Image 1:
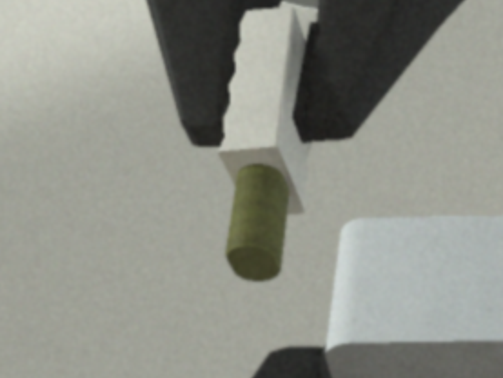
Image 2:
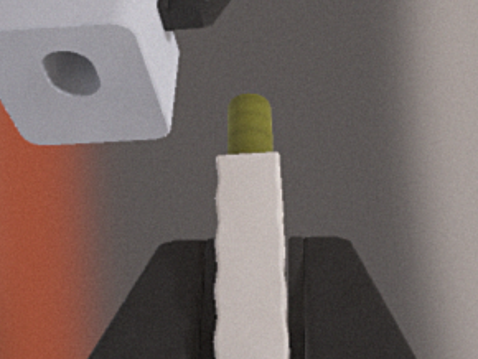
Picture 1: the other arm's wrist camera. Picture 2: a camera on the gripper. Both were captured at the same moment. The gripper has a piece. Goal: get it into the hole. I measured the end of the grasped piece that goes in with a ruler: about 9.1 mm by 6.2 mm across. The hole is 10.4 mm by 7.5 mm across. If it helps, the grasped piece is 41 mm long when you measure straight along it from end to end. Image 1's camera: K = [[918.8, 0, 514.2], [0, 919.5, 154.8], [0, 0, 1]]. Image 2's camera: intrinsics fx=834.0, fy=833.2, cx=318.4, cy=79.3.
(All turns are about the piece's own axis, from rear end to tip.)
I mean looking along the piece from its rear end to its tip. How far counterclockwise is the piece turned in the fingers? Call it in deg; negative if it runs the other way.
0

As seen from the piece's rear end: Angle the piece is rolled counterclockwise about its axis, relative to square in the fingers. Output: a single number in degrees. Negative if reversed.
0
